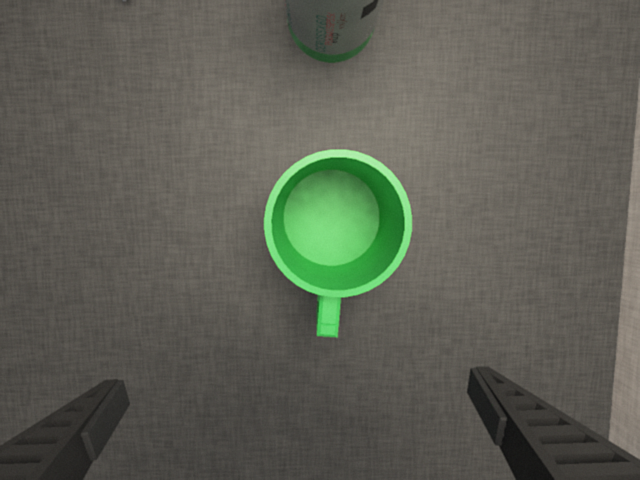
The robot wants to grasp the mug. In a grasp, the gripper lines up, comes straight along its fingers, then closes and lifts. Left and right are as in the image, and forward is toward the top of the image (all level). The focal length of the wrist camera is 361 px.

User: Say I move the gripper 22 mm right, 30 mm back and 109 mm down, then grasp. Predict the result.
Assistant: The fingers miss it, and close on air.
